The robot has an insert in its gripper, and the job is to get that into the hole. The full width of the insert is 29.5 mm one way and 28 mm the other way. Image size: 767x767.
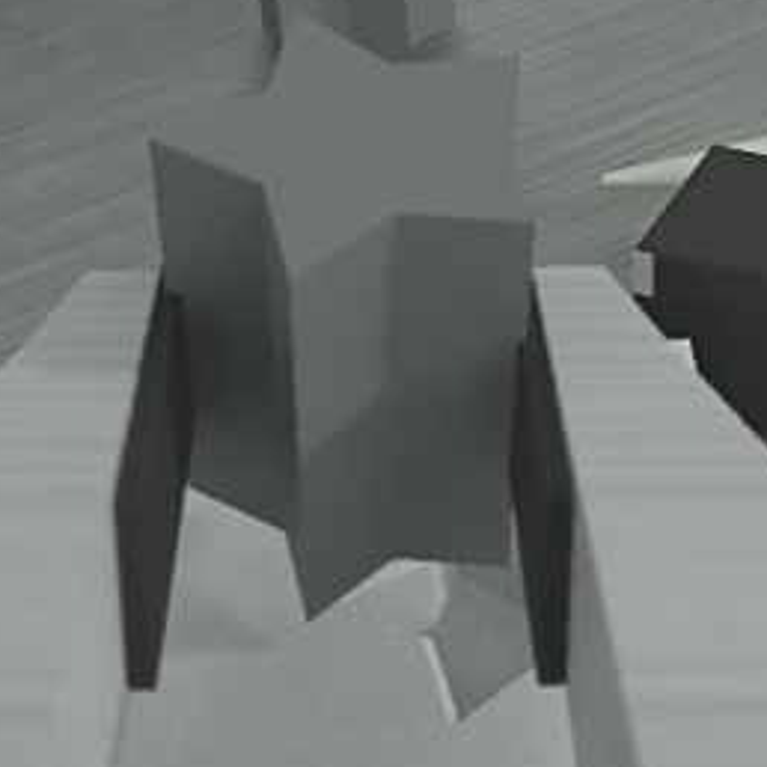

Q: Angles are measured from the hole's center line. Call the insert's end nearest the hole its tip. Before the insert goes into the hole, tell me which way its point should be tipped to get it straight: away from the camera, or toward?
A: Toward
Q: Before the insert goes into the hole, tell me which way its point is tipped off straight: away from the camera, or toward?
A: Away
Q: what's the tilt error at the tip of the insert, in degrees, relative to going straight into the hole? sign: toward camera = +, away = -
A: -11°
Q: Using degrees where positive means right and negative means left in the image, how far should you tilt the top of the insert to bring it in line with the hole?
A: -4°
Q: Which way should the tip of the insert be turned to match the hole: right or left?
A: Right
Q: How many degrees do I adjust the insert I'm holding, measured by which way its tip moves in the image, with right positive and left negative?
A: 4°
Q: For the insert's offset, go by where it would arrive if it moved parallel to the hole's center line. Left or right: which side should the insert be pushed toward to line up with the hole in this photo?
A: right
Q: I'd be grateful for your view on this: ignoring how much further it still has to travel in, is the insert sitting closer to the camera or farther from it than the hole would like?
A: farther
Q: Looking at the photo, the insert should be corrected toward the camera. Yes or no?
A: Yes
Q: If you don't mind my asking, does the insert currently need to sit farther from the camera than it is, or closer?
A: closer
